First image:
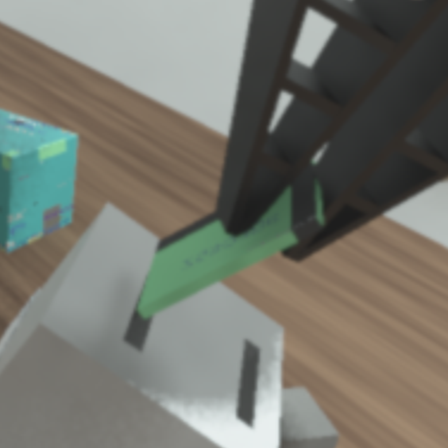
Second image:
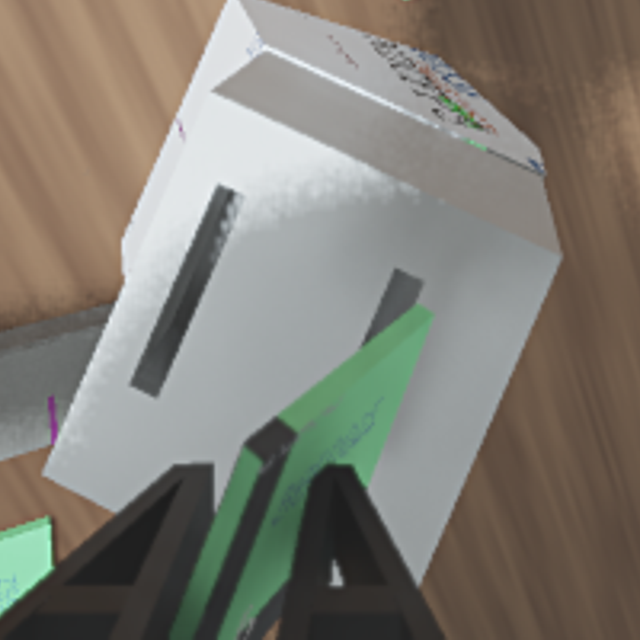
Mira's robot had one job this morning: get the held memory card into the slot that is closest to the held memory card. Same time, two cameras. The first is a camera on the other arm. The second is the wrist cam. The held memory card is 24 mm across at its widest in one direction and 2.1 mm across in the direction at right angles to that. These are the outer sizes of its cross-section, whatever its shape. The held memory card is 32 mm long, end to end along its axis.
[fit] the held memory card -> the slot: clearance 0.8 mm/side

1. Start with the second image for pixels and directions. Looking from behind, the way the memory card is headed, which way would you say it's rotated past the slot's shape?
Counterclockwise.
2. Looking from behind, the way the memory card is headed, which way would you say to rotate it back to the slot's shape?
Clockwise.
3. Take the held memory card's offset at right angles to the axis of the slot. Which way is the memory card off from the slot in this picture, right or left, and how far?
Right, 3.0 mm
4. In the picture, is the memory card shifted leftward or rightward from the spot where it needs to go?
It's shifted rightward.
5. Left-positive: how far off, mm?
-3.0 mm
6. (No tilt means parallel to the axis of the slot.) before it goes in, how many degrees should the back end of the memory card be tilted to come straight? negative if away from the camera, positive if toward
-5.5°
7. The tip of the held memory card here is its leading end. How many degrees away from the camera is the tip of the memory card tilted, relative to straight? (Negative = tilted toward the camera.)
5.5°
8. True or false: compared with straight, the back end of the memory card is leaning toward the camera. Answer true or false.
true
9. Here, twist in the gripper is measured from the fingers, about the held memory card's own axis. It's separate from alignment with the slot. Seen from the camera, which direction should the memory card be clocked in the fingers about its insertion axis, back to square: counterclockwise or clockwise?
counterclockwise
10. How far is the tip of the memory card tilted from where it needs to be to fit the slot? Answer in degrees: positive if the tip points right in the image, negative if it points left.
+20.6°
